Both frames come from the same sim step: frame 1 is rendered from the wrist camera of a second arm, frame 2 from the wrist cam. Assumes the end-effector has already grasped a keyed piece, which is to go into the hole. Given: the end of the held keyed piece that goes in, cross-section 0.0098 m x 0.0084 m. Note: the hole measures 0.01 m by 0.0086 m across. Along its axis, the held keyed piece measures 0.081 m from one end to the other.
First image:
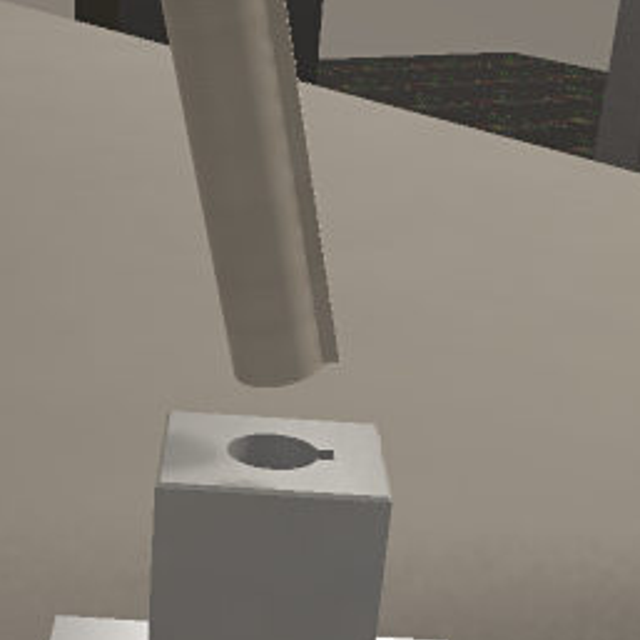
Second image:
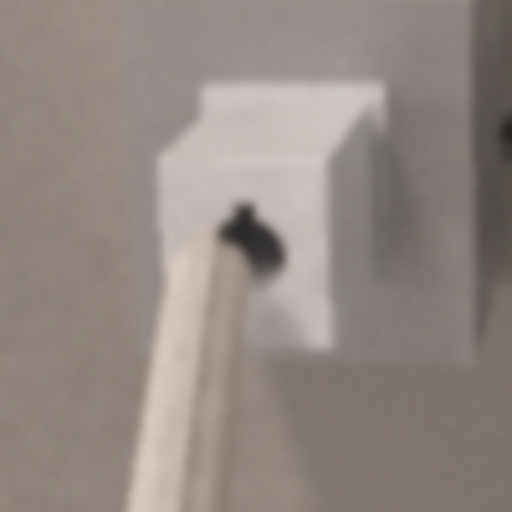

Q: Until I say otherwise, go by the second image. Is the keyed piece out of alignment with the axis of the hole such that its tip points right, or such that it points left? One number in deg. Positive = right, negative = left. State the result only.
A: -8
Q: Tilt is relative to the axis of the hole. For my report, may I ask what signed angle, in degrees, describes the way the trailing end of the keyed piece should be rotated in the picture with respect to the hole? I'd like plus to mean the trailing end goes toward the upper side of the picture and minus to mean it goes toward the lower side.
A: +13°
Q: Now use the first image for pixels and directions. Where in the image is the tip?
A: [278, 365]
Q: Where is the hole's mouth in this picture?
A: [273, 451]
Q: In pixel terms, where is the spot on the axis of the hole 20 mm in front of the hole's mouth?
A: [290, 238]
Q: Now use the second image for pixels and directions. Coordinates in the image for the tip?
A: [210, 276]
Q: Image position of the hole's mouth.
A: [246, 255]
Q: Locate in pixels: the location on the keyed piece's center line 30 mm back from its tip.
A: [187, 447]
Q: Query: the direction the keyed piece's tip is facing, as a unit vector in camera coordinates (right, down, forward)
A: [-0.09, -0.49, 0.87]
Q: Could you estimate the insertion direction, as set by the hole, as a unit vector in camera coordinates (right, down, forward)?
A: [0.04, -0.28, 0.96]
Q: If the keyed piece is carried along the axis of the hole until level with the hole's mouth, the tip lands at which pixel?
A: [226, 255]
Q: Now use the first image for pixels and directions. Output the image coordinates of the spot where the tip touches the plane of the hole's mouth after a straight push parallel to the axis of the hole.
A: [272, 442]
